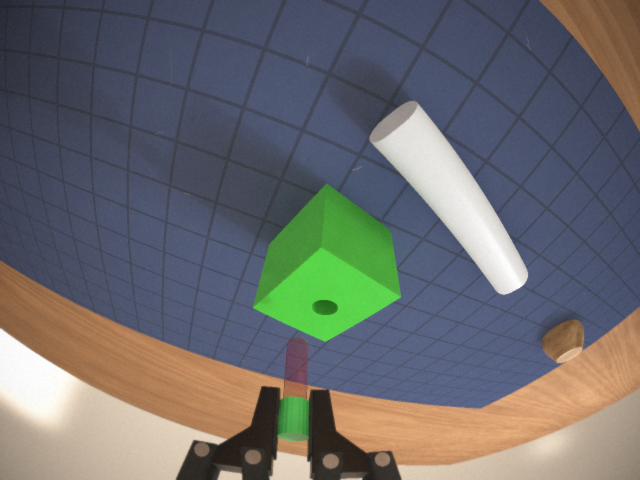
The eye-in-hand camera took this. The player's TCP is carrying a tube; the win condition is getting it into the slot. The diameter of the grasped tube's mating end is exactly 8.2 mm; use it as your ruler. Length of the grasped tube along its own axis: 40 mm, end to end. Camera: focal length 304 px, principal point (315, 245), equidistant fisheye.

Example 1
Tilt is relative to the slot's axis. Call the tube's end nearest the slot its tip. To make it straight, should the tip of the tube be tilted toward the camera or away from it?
The tip should be tilted 5° toward the camera.
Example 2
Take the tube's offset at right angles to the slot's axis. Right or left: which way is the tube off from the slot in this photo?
It's off to the left.
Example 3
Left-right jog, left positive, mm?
-9 mm
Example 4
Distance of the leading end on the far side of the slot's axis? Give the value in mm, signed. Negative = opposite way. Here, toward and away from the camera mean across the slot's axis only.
9
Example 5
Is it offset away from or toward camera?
Away
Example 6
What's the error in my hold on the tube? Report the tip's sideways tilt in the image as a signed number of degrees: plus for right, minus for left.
-3°
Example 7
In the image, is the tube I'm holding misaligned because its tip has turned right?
No
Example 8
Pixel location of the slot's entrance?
(324, 307)
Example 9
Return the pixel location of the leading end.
(298, 338)
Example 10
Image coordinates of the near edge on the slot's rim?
(326, 299)
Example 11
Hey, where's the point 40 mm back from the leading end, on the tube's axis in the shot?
(293, 436)
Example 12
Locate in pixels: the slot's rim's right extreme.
(337, 308)
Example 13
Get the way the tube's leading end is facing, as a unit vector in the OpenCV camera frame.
[0.01, -0.61, 0.80]
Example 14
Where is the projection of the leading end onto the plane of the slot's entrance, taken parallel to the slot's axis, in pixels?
(300, 318)
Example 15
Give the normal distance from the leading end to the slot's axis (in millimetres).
13 mm
